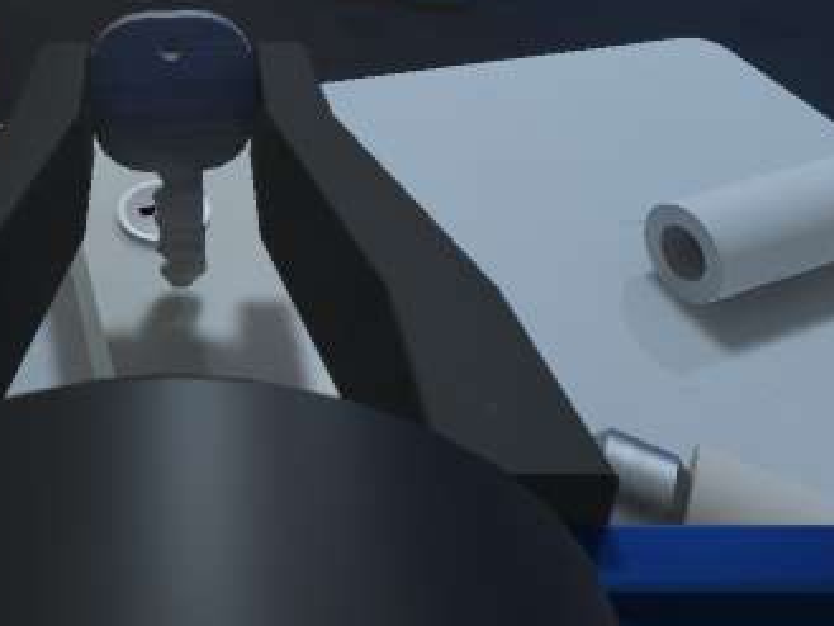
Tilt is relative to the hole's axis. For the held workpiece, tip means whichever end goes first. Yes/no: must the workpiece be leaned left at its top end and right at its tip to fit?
no

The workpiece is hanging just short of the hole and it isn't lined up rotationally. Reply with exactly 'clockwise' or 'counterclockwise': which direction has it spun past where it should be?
clockwise

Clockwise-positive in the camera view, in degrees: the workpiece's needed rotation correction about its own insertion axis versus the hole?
-14°

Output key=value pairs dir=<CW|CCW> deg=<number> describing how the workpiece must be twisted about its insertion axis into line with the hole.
dir=CCW deg=14

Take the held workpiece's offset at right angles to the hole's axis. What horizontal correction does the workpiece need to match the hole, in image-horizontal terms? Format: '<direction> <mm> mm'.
left 3 mm

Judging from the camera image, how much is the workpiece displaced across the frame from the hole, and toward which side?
3 mm toward the right

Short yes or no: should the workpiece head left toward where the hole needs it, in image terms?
Yes

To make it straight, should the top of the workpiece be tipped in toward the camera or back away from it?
It should be tipped 10 degrees in toward the camera.

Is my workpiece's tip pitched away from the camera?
No.

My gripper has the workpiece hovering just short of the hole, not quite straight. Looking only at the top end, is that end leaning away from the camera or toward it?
Away from the camera.

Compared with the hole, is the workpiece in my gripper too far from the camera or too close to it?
It's too close to the camera.

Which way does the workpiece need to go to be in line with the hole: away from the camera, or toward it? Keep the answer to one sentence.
It needs to go away from the camera.
